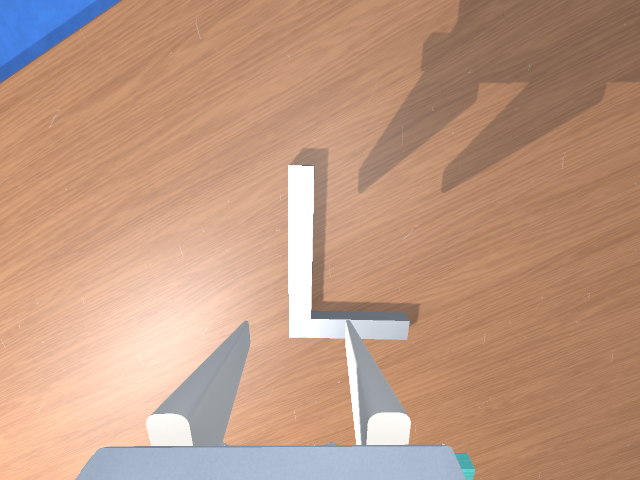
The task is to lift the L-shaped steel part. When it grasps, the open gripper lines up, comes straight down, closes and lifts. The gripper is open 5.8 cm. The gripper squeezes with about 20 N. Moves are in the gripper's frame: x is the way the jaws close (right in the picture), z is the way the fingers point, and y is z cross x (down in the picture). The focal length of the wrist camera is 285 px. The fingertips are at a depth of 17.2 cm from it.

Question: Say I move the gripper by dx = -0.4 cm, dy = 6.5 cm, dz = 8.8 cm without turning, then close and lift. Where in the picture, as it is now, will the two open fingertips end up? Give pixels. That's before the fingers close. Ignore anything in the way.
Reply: (271, 335) and (331, 335)

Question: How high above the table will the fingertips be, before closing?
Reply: 0.5 cm

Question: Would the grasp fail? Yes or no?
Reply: Yes

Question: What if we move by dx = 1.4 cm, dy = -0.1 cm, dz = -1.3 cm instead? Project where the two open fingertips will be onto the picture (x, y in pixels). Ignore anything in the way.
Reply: (268, 344) and (372, 343)

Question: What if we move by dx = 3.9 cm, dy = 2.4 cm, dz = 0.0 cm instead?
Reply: (314, 365) and (406, 364)

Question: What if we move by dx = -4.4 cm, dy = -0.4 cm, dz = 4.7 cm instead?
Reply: (206, 290) and (282, 290)

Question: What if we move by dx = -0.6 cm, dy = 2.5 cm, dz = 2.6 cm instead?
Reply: (252, 339) and (333, 339)

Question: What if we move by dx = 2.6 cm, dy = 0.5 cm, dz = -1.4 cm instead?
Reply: (291, 354) and (394, 354)

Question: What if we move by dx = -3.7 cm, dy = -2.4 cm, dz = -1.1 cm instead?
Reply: (173, 306) and (280, 306)

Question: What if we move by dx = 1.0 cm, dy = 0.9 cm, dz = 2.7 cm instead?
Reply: (274, 320) and (356, 320)

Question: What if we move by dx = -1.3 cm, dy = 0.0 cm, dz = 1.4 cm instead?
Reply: (234, 319) and (323, 319)
